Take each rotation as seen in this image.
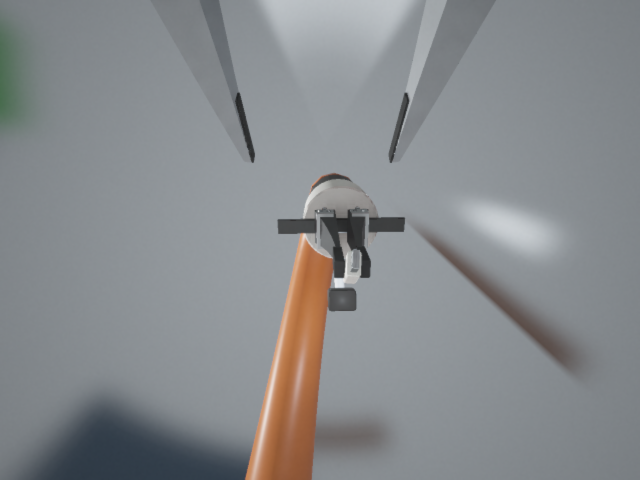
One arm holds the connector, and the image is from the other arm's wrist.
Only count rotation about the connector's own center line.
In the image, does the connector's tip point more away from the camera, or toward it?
toward
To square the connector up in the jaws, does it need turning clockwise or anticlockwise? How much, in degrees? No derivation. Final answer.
6° anticlockwise
